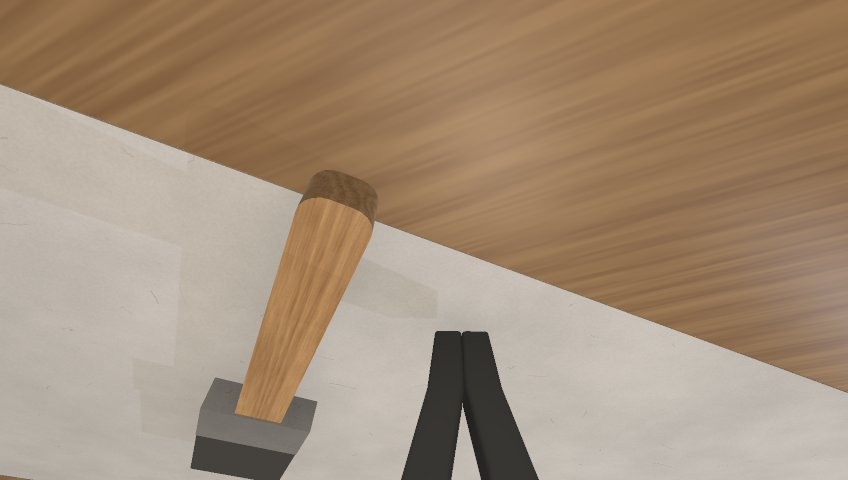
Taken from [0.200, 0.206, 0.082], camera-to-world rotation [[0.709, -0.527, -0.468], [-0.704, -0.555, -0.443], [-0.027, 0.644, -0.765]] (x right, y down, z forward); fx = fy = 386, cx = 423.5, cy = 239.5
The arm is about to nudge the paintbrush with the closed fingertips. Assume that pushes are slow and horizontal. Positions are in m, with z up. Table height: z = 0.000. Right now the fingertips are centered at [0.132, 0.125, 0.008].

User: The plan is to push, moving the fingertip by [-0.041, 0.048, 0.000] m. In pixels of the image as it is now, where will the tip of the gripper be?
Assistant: [261, 330]

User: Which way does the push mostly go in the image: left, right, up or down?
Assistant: left

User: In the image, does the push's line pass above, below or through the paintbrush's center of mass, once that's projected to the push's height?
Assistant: Above it

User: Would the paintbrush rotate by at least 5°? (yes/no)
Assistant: yes

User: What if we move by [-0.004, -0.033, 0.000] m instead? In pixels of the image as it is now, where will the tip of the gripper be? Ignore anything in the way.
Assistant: [512, 388]
